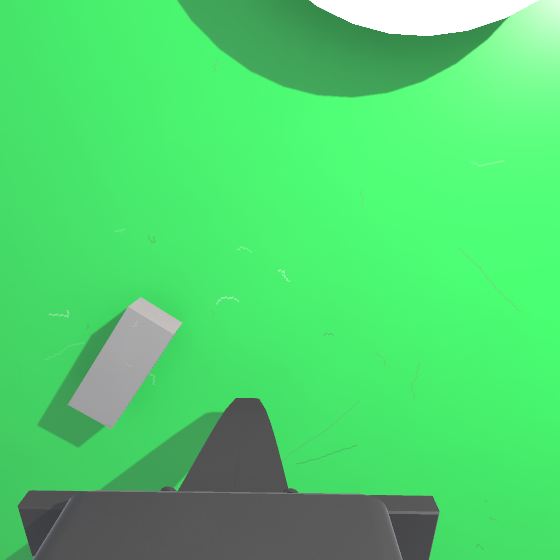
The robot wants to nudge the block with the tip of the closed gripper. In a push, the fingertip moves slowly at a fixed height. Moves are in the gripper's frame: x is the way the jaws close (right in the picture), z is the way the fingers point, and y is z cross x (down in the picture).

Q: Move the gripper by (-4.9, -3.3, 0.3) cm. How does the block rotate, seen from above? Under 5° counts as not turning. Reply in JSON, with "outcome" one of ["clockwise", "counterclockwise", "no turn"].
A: {"outcome": "counterclockwise"}
